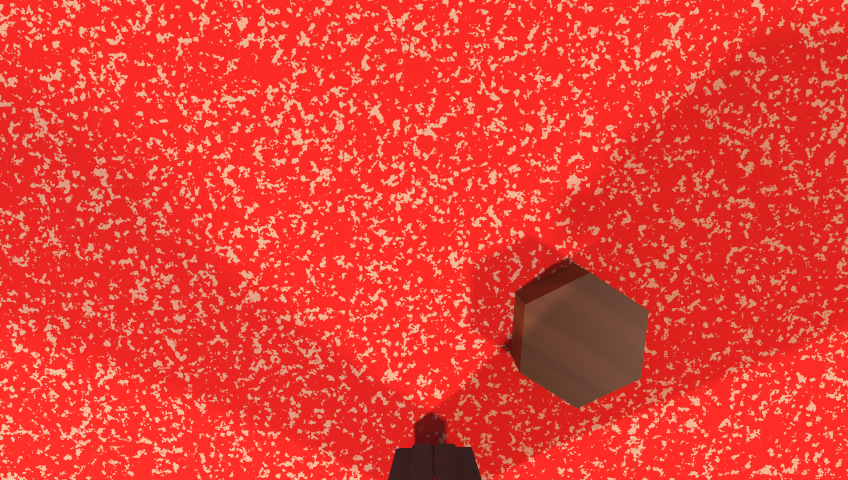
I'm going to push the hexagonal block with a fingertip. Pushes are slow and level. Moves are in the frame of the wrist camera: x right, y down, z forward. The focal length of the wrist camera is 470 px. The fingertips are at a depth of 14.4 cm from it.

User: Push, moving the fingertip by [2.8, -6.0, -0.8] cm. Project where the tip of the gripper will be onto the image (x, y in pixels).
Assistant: [532, 283]

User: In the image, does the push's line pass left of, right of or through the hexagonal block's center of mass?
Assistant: Left of it

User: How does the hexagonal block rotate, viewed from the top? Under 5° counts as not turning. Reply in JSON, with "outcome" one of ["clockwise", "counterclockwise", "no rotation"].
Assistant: {"outcome": "clockwise"}
